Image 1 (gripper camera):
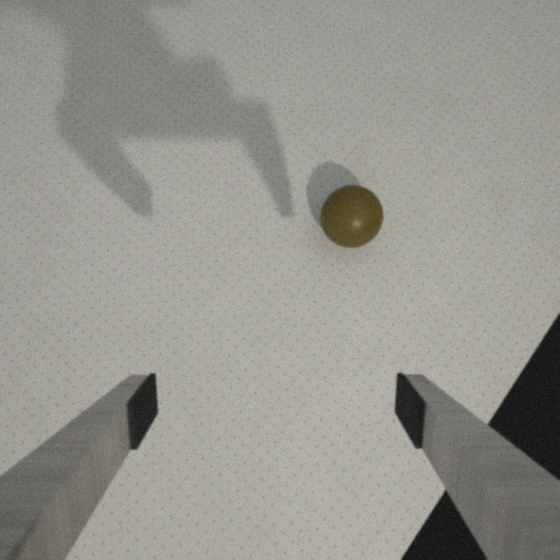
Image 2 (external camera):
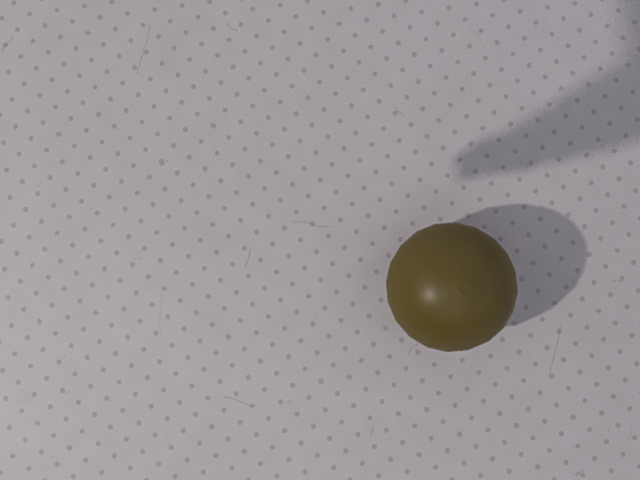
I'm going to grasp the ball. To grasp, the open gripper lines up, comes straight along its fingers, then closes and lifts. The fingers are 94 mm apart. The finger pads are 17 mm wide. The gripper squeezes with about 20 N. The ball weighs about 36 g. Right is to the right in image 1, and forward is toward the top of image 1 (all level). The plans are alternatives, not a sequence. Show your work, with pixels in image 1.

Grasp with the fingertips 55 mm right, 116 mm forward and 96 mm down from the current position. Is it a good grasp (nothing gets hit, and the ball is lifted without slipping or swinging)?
Open fingertips: [287, 218] and [417, 218]
Their height above the table: 44 mm
Way in: clear.
The fingers overlap it by 2 mm from their tips.
They meet a corner or a slope.
That's too steep for friction to hold.
Answer: No

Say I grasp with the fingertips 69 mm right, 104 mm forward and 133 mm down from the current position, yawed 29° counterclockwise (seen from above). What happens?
Open fingertips: [312, 277] and [410, 224]
Their height above the table: 6 mm
Way in: clear.
The fingers overlap it by 18 mm from their tips.
They only catch its edge, so the first finger pushes it aside.
Answer: A finger catches its edge, and pushes it aside.

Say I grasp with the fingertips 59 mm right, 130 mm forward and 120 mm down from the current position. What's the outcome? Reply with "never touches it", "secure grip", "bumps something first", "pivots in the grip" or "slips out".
Open fingertips: [292, 214] and [410, 214]
Their height above the table: 19 mm
Way in: clear.
The fingers overlap it by 31 mm from their tips.
Width at the pads: 48 mm
Once gripped, the pads press on it head-on.
Weight: about 36 g
Center of mass: [351, 216]
The pads can hold that.
Answer: secure grip
